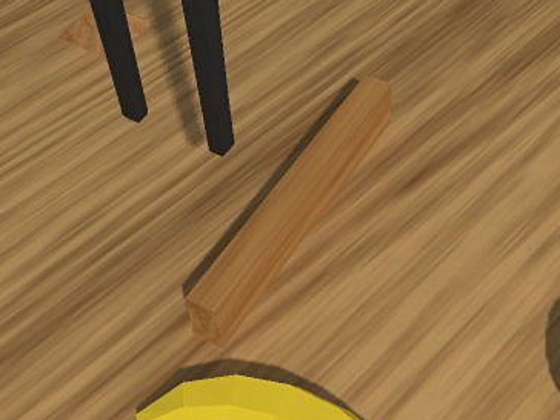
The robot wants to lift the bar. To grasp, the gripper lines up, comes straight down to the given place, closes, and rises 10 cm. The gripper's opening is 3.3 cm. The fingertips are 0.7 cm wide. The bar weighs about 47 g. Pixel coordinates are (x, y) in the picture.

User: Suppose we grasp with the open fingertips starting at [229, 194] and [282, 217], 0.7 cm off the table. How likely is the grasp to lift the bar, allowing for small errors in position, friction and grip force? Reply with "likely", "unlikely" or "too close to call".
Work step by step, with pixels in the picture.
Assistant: Way in: a finger hits the bar at [291, 189].
Answer: unlikely
